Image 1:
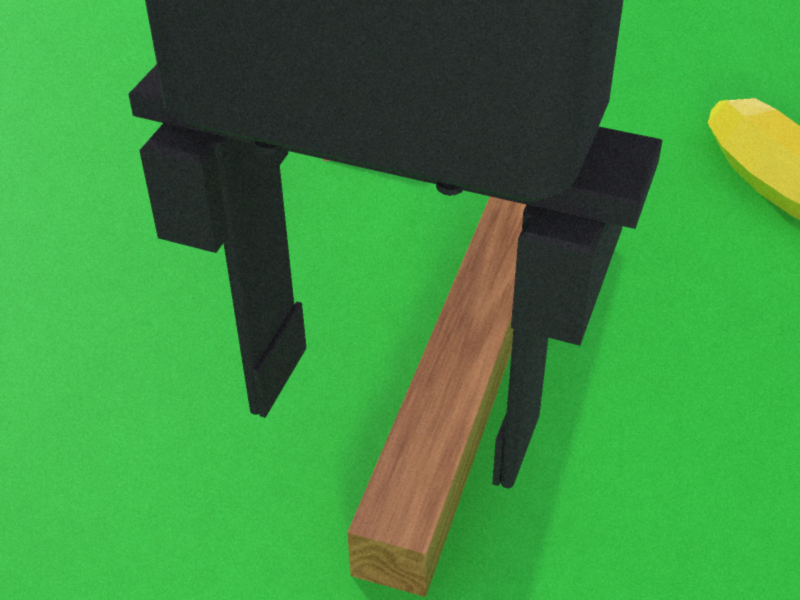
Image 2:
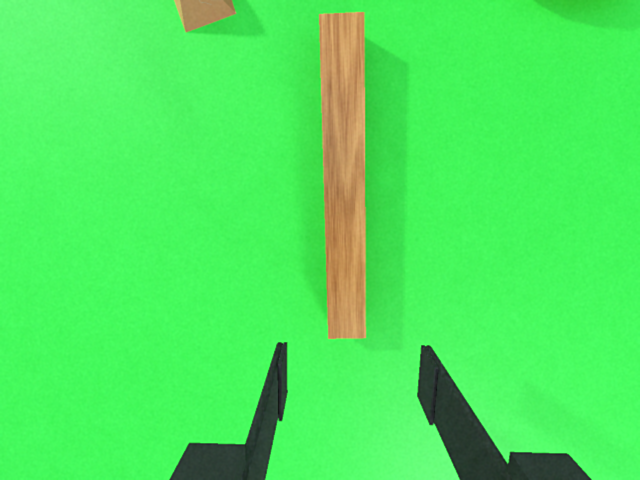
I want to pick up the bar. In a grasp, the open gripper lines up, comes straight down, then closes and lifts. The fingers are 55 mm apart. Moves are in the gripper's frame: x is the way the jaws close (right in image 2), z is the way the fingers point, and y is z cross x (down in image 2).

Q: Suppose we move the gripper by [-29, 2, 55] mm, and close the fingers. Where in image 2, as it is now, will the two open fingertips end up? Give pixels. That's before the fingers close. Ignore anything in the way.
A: [251, 315] and [342, 317]

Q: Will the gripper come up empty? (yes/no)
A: yes

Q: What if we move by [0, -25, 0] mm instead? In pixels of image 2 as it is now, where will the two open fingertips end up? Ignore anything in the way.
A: [287, 312] and [423, 314]

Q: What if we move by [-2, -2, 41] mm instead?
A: [293, 320] and [392, 322]
